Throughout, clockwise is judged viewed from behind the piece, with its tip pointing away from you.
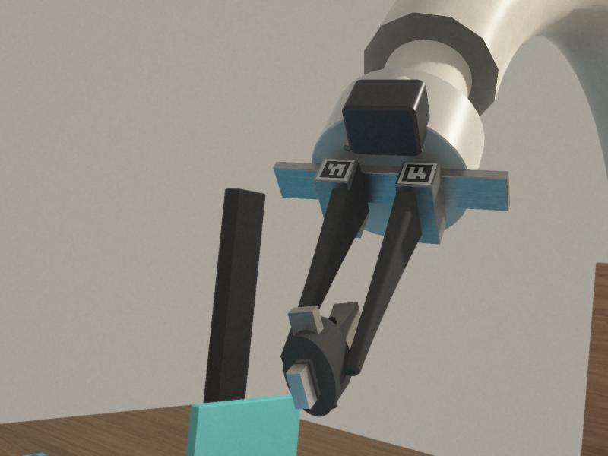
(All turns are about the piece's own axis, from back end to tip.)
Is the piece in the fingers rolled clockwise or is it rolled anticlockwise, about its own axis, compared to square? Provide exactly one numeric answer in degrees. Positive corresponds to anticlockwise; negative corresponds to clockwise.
-11.7
